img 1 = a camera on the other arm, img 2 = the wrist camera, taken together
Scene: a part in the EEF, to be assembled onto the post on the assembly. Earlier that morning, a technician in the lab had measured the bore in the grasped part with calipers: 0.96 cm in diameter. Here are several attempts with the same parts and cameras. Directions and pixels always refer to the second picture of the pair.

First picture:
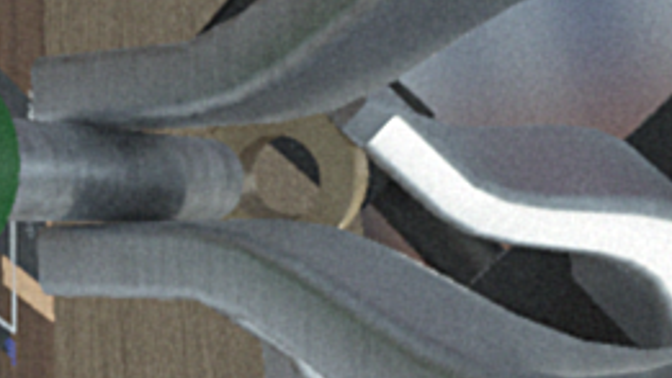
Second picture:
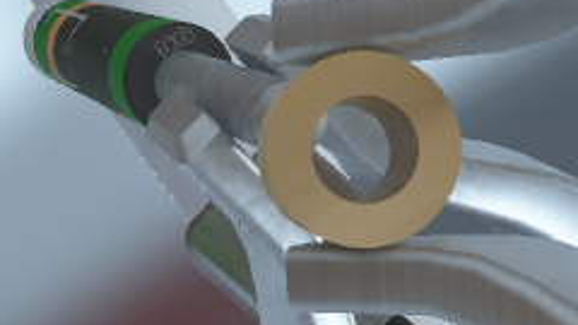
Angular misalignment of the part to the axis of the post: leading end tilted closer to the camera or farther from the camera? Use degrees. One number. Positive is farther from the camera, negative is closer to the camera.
+18.6
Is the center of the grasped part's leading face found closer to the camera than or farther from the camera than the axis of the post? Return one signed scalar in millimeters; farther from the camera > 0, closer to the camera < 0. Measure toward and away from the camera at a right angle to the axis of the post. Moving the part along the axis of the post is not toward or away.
+2

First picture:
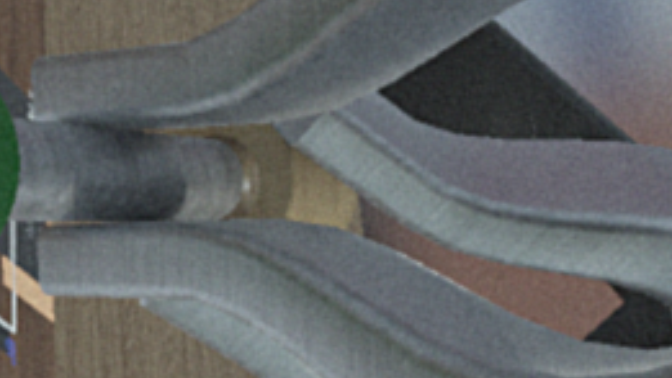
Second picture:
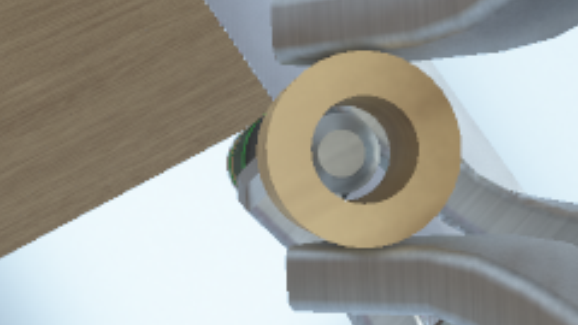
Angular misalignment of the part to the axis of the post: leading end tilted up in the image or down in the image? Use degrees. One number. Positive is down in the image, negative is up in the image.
0.0
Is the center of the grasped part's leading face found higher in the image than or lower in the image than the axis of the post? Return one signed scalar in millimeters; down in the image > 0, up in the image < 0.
0
